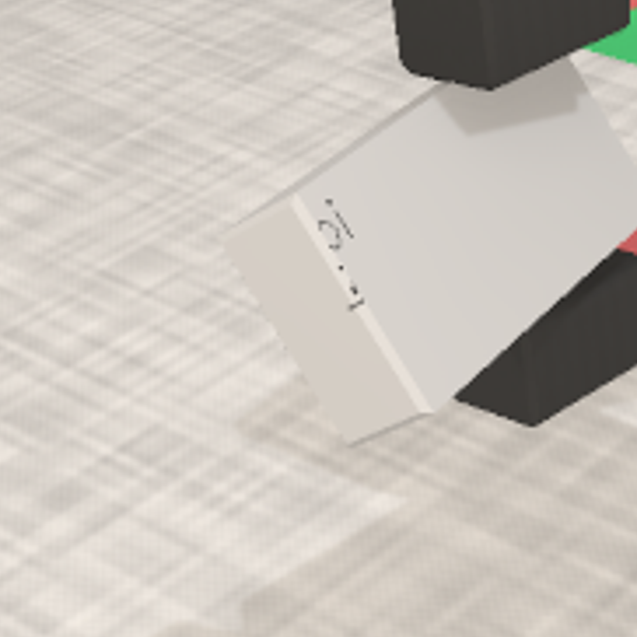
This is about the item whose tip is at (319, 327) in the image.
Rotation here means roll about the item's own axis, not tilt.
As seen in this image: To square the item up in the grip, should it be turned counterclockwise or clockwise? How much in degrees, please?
29 degrees clockwise
